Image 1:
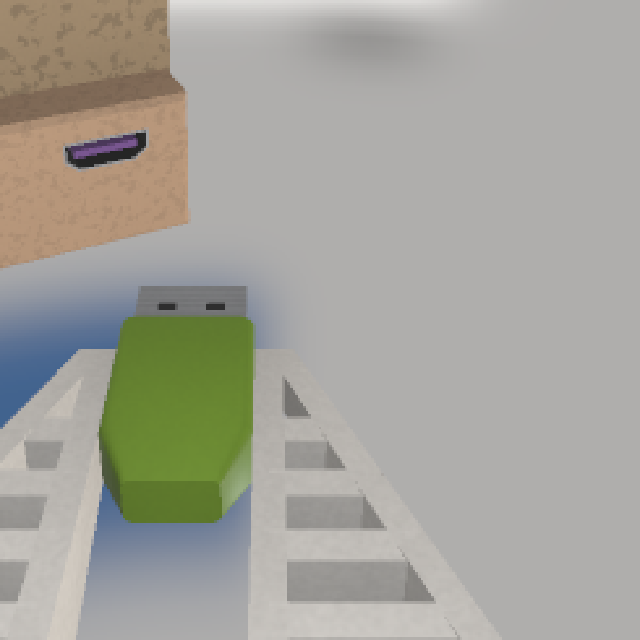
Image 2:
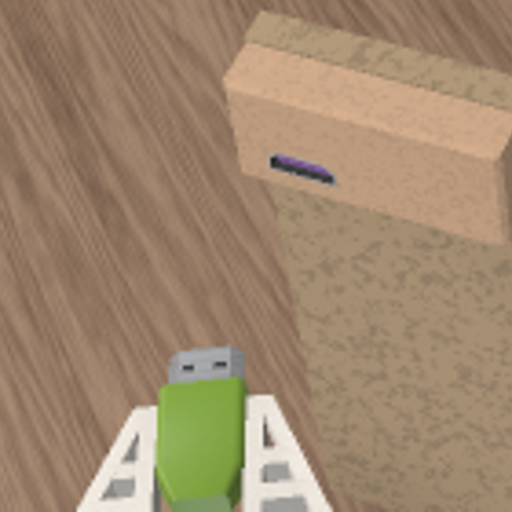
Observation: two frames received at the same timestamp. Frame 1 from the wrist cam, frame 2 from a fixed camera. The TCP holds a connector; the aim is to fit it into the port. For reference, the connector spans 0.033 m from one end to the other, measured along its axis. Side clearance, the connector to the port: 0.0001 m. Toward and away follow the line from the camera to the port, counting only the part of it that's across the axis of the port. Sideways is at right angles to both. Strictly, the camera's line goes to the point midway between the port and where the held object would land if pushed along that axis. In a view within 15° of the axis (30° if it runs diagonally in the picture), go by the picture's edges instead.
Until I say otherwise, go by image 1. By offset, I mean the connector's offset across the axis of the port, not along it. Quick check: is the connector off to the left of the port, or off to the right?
It's off to the left.
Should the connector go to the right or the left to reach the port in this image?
The right
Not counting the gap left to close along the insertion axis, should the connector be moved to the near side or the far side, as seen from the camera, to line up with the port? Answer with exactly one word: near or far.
far
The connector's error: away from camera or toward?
Toward the camera.
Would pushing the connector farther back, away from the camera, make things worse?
No
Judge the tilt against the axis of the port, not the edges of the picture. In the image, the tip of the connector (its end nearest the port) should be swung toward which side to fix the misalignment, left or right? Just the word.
left
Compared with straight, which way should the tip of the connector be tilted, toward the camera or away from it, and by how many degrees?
Toward the camera, 12°
